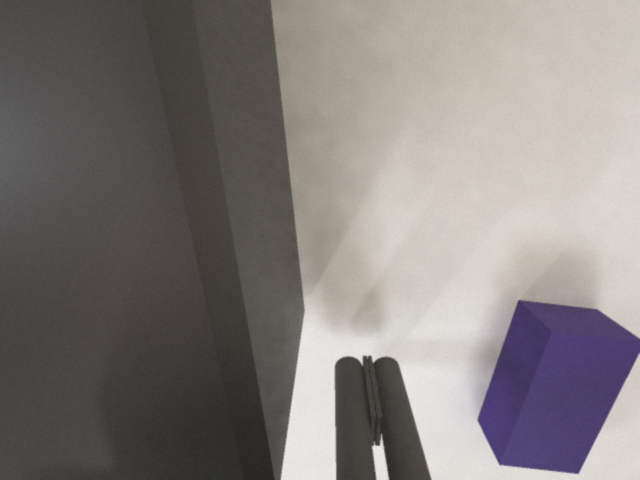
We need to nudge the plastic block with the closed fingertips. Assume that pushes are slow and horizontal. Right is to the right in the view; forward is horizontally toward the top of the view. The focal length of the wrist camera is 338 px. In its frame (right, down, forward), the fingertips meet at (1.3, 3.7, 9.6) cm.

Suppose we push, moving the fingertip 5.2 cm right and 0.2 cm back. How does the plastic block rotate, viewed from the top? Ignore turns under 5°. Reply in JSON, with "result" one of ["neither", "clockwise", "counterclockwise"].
{"result": "clockwise"}
